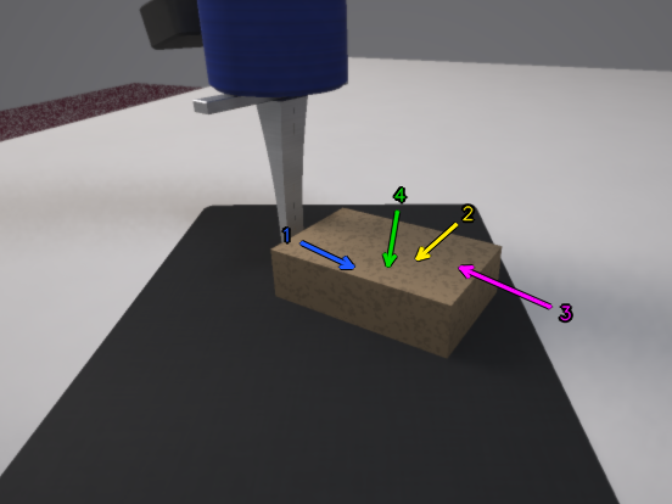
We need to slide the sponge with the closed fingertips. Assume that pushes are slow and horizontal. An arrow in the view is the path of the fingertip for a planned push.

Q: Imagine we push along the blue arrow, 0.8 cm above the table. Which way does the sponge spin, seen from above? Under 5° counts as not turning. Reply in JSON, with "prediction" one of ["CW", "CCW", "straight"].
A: {"prediction": "straight"}
